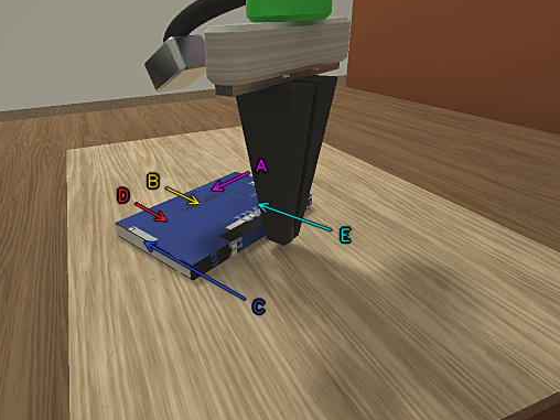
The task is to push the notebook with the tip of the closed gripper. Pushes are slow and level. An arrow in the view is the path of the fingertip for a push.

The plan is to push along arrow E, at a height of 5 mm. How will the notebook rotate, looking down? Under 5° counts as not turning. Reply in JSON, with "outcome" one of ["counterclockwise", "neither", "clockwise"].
{"outcome": "counterclockwise"}
